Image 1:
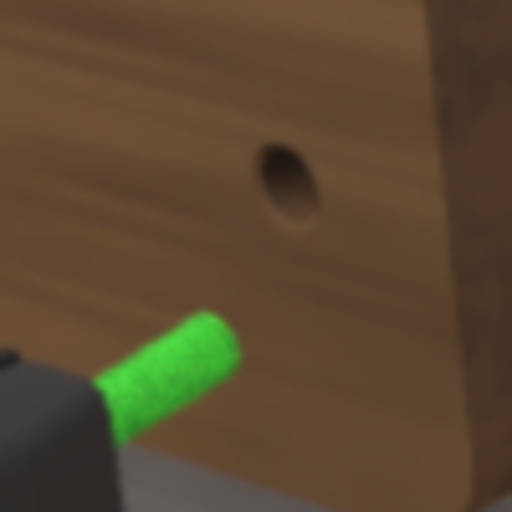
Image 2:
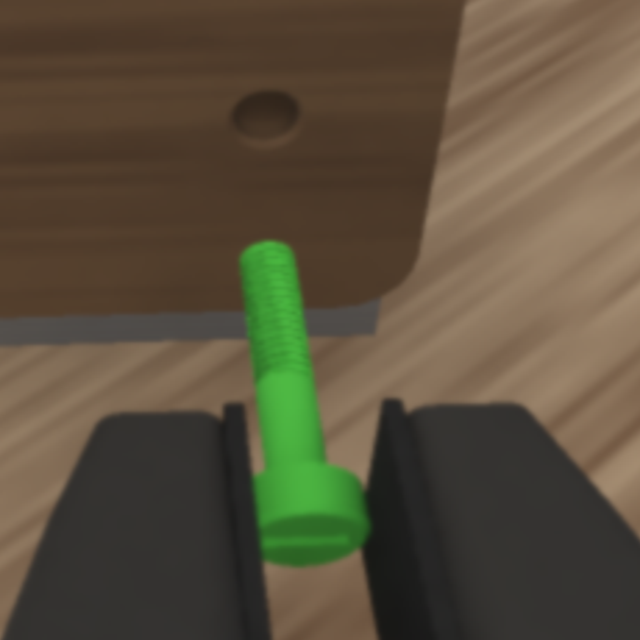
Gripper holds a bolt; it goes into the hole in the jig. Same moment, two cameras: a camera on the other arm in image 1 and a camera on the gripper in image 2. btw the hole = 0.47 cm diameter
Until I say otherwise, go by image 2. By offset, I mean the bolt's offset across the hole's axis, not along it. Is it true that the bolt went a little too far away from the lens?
Yes
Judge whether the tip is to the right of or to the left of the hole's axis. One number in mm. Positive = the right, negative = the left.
-1.6
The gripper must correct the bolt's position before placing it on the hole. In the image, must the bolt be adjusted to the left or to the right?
To the right
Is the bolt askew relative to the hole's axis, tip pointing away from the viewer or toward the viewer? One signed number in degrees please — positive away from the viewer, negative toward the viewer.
-5
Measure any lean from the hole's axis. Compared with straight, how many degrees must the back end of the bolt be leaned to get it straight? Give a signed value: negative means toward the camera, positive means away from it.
-5°
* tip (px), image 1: [216, 343]
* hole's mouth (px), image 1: [285, 187]
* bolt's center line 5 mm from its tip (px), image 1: [154, 382]
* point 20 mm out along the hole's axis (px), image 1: [23, 314]
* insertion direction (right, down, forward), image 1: [0.59, -0.31, 0.74]
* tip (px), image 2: [266, 257]
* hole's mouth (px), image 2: [266, 120]
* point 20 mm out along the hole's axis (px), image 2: [305, 346]
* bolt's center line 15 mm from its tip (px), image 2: [294, 452]
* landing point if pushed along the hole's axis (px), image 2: [256, 194]
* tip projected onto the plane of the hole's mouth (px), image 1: [294, 303]
